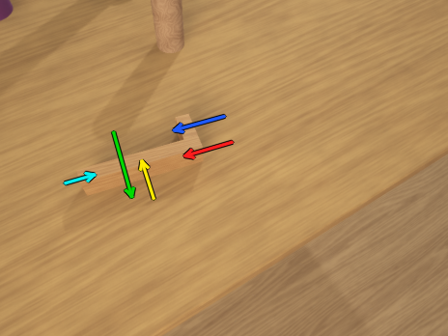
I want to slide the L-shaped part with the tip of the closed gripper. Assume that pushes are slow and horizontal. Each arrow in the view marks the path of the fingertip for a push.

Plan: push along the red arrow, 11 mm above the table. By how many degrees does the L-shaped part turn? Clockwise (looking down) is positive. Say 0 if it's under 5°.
0
